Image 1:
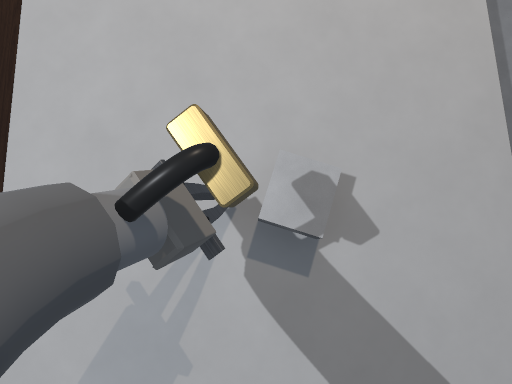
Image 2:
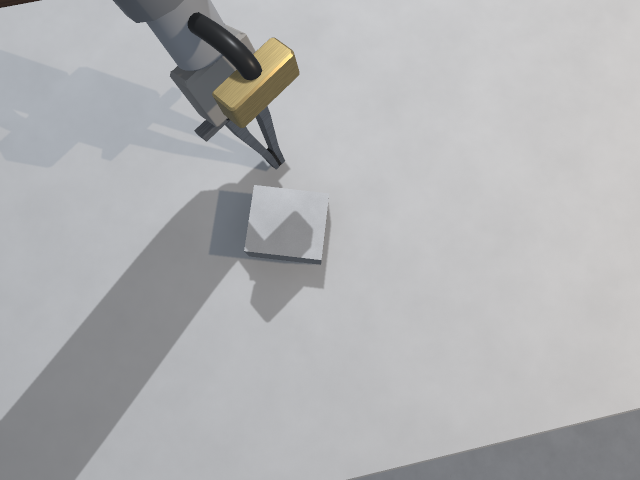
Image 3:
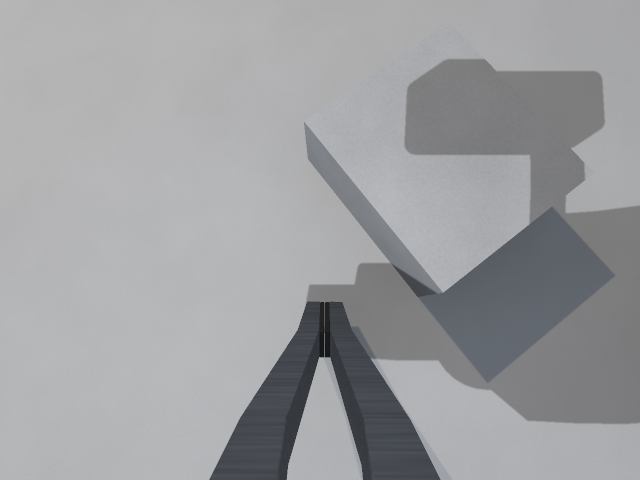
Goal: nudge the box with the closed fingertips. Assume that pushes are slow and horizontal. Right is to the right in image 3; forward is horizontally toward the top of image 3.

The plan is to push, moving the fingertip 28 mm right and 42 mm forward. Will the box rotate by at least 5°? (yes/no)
no

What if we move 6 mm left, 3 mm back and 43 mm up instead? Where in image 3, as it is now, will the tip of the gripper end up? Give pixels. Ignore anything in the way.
[297, 327]
